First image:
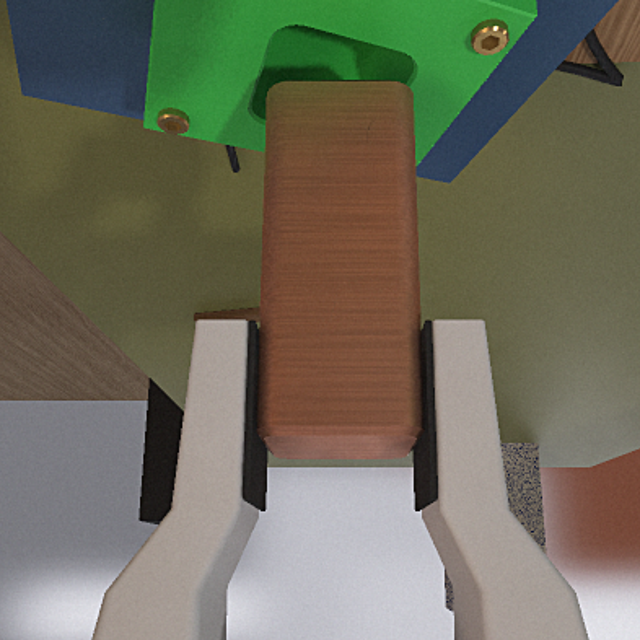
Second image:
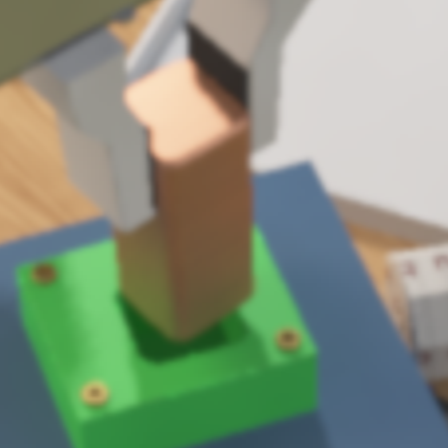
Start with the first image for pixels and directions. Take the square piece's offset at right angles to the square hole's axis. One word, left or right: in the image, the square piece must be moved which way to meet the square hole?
left

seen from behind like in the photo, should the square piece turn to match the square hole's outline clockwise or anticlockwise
clockwise
